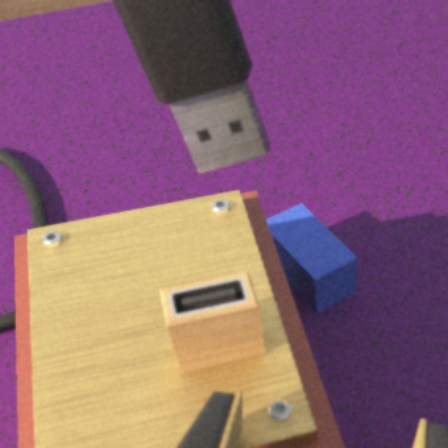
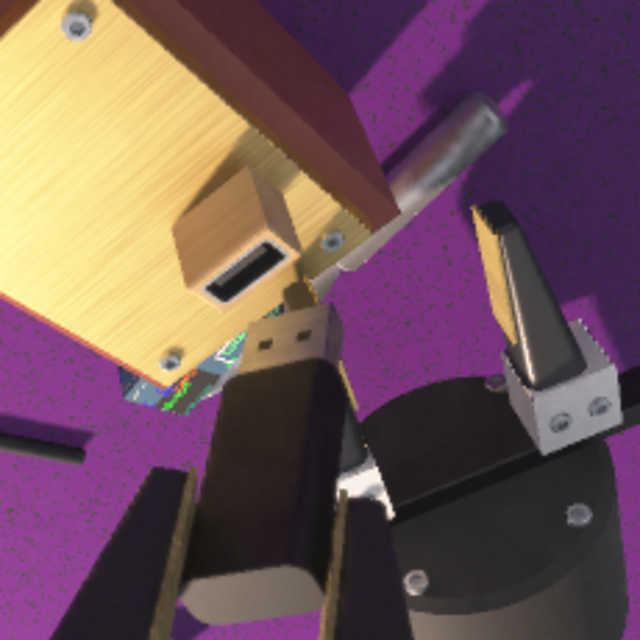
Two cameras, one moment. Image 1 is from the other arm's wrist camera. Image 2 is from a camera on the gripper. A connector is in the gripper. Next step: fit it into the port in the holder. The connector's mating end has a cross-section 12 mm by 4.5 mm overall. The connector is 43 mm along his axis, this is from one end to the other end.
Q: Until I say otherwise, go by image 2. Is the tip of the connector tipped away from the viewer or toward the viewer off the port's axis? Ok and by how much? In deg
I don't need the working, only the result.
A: 11° away
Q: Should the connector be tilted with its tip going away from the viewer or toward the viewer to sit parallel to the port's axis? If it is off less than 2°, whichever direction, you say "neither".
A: Toward
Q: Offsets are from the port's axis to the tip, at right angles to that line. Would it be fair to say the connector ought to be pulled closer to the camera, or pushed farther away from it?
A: pushed
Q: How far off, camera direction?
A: 11.0 mm too close to the camera.
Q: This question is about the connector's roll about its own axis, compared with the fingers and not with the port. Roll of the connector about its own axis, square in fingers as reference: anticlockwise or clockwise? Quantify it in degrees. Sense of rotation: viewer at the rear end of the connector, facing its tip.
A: 28° anticlockwise
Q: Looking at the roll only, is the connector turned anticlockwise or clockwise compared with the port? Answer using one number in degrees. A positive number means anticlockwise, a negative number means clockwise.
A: -16
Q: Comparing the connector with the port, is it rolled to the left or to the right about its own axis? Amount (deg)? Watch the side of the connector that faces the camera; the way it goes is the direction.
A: 16° right
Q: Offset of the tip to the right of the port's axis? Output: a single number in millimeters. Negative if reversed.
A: 4.7
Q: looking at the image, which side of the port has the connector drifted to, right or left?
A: right
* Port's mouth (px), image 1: (208, 296)
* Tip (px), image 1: (235, 159)
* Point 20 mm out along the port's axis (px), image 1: (189, 211)
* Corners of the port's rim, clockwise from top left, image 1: (171, 294), (240, 279), (245, 299), (175, 314)
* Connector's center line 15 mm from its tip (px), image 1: (198, 66)
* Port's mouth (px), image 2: (245, 272)
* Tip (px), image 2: (296, 323)
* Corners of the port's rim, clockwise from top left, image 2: (203, 288), (266, 240), (287, 256), (225, 303)
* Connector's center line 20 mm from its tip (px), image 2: (277, 435)
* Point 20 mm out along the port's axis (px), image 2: (274, 371)
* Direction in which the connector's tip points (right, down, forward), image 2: [0.11, -0.70, 0.70]
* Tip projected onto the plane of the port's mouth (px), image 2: (259, 211)
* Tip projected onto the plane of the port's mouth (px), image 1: (249, 257)
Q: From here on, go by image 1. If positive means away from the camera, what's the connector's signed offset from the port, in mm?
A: +8.2 mm
